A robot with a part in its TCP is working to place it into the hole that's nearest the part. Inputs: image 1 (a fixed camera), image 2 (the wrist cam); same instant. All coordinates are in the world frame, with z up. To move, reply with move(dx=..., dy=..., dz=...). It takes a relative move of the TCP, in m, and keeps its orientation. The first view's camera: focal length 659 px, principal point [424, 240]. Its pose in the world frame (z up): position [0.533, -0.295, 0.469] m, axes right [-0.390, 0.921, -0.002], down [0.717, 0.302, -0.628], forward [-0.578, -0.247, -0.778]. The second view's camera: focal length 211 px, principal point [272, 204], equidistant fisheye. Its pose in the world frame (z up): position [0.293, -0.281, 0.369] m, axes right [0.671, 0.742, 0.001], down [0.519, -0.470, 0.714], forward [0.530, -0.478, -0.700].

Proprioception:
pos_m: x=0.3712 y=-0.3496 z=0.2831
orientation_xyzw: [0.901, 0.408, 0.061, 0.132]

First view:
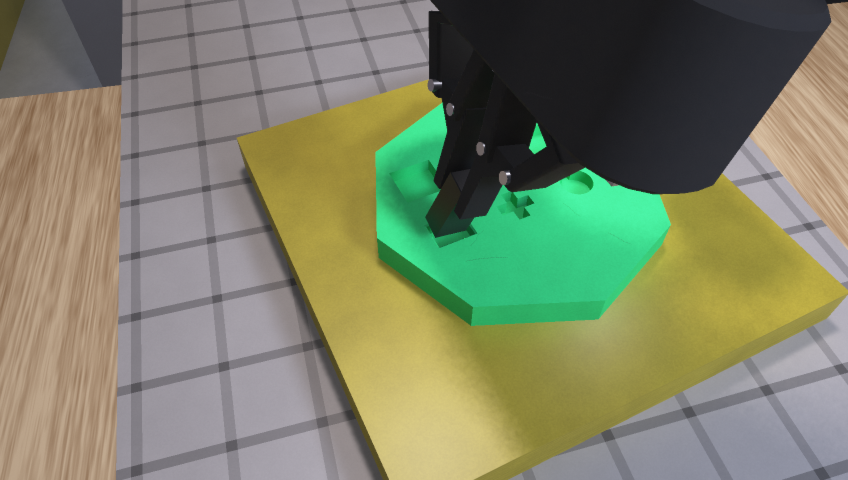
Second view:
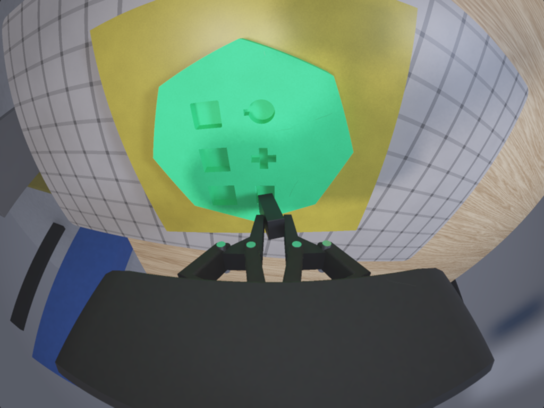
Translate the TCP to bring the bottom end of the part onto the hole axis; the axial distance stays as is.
move(dx=-0.0022, dy=0.0017, dz=0.0000)

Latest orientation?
[0.901, 0.408, 0.061, 0.132]

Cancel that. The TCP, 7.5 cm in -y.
move(dx=0.0000, dy=-0.0750, dz=0.0000)
